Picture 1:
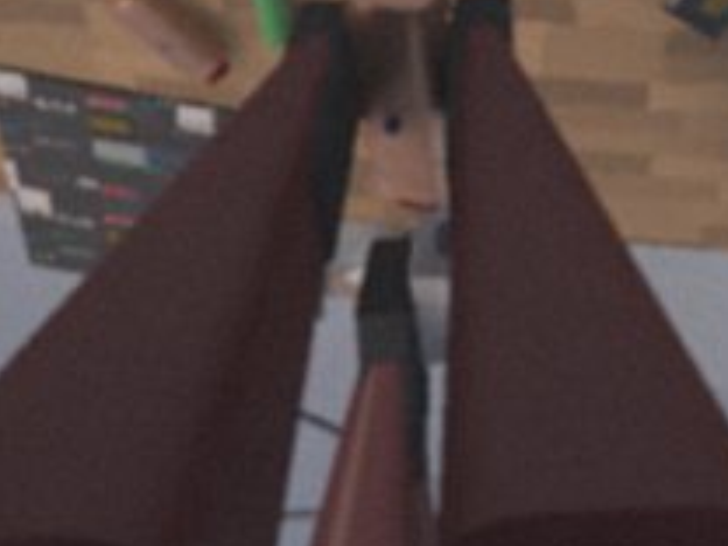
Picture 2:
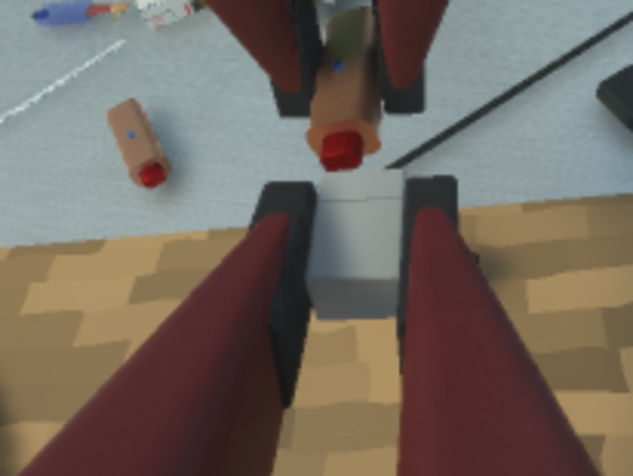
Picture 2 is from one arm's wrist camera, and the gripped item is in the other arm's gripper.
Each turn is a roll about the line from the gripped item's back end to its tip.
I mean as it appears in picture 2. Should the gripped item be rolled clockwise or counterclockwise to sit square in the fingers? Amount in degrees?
clockwise, 17°
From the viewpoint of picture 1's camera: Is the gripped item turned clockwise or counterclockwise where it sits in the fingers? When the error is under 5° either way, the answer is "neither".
clockwise
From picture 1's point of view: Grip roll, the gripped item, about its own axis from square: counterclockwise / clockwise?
clockwise
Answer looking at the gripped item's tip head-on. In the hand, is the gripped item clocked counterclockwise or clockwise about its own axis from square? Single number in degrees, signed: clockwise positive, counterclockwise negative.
-17
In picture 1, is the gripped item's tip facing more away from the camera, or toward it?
away
